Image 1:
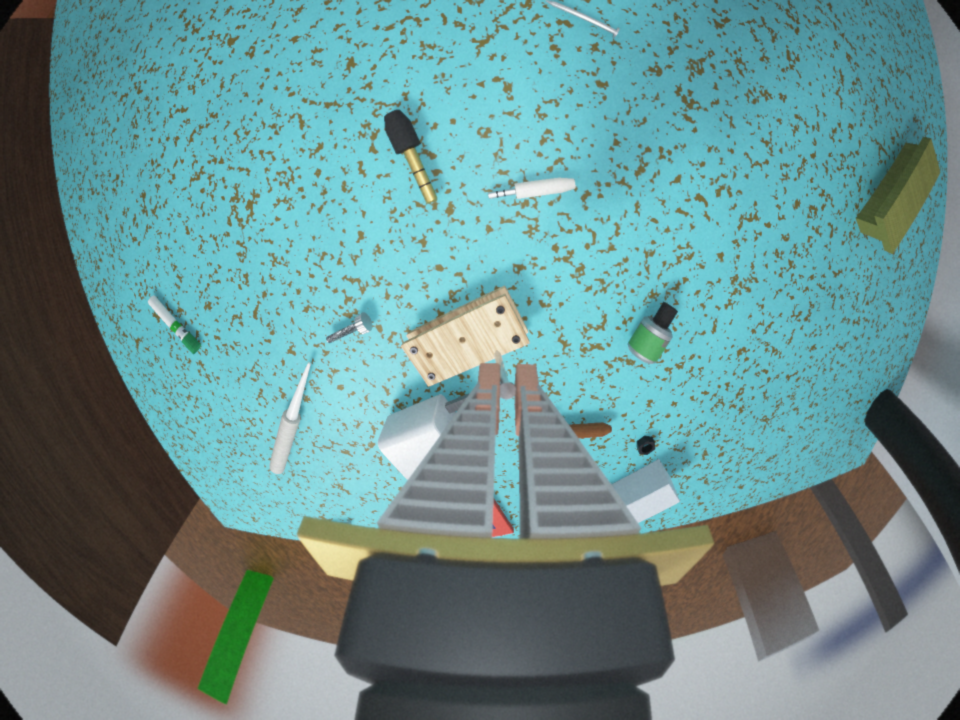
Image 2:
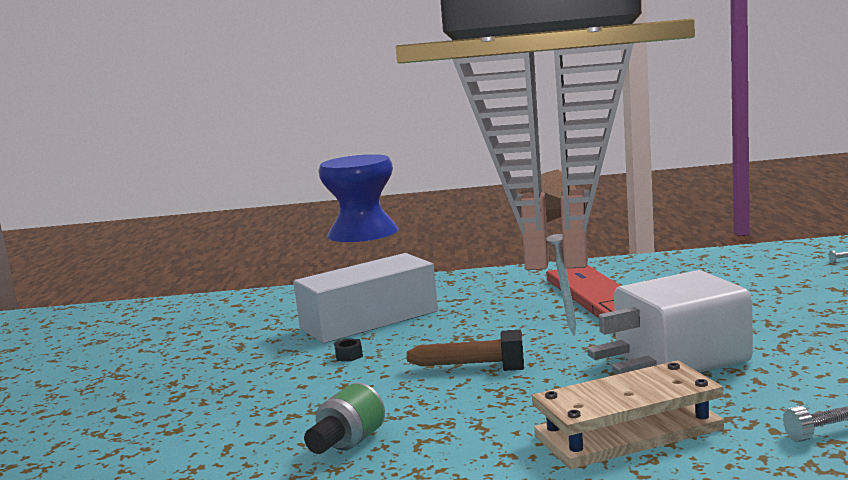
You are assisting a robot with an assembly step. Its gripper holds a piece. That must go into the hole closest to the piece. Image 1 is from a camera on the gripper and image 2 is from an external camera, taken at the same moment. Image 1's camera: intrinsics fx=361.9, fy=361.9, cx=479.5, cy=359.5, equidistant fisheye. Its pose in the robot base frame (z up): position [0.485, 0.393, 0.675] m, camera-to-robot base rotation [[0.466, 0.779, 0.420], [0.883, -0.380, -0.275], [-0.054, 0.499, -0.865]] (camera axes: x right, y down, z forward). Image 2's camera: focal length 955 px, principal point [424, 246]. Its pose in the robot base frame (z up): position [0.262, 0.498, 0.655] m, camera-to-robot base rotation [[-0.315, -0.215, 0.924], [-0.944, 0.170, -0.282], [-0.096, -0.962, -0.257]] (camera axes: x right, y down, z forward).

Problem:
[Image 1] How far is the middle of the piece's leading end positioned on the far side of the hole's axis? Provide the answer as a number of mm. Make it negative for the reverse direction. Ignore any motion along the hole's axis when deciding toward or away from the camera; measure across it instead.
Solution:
1

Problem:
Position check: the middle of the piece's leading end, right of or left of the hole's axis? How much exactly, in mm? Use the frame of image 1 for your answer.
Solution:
0 mm

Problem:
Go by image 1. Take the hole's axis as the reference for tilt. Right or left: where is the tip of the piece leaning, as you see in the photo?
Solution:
left

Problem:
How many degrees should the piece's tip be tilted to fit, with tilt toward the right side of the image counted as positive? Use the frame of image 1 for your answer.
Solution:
6°

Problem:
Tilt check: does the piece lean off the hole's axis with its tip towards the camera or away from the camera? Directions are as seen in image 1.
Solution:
Away

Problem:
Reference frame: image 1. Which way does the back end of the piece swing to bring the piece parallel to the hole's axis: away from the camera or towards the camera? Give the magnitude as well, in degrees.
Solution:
6 degrees away

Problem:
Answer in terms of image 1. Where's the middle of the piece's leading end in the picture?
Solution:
[496, 350]

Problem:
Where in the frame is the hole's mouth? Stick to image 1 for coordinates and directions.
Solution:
[497, 324]

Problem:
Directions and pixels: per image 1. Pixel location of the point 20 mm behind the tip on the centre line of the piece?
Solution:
[501, 369]

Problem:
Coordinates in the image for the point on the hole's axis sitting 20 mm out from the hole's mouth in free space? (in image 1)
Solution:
[497, 341]

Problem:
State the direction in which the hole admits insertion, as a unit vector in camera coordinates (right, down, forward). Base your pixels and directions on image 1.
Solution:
[0.05, -0.50, 0.87]

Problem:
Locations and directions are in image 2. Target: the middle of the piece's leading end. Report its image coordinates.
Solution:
[574, 336]

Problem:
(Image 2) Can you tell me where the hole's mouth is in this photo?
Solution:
[577, 405]

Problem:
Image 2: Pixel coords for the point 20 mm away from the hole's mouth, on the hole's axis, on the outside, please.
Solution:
[574, 354]

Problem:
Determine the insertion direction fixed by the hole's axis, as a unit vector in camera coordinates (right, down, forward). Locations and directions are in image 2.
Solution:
[0.10, 0.96, 0.26]

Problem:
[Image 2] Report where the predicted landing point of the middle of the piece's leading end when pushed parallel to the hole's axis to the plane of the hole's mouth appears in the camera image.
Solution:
[578, 404]

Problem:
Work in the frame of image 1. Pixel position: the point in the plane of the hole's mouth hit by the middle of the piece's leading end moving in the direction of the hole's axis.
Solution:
[497, 325]
